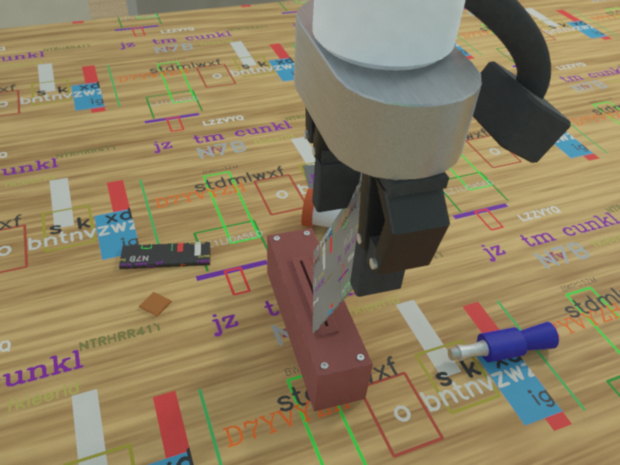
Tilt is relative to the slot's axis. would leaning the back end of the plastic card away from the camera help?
yes

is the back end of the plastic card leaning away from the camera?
no

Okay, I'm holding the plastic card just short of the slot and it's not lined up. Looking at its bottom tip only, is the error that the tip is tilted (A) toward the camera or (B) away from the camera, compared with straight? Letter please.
B

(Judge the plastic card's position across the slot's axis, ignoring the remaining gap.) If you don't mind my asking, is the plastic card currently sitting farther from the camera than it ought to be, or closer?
closer

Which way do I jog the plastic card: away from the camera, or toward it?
away

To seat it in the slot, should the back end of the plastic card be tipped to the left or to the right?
left

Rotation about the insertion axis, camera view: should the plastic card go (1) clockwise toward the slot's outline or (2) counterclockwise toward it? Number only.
2

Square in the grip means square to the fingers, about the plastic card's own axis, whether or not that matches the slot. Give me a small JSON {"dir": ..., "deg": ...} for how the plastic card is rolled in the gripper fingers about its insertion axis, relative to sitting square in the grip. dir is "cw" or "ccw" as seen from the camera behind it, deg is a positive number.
{"dir": "cw", "deg": 13}

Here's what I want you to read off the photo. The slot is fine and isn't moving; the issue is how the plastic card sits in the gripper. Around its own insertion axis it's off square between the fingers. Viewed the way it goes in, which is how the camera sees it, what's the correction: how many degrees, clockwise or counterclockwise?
13 degrees counterclockwise
